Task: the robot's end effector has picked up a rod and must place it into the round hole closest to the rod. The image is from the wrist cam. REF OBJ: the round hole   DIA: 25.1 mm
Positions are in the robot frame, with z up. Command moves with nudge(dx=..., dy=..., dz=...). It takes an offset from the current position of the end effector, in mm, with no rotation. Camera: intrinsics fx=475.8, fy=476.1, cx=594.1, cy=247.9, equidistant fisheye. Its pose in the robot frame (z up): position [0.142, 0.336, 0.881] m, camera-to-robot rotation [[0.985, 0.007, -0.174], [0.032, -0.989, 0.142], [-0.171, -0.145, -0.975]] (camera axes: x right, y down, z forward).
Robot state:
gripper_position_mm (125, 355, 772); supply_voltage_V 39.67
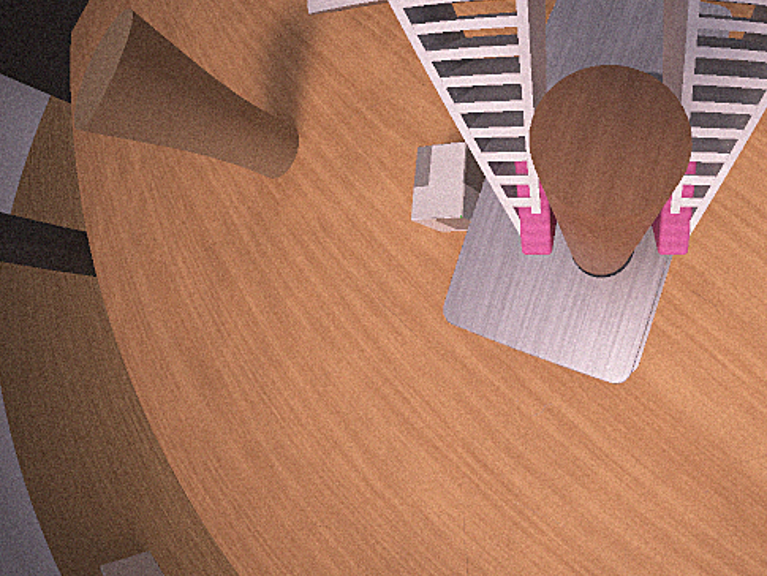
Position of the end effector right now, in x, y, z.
(125, 355, 772)
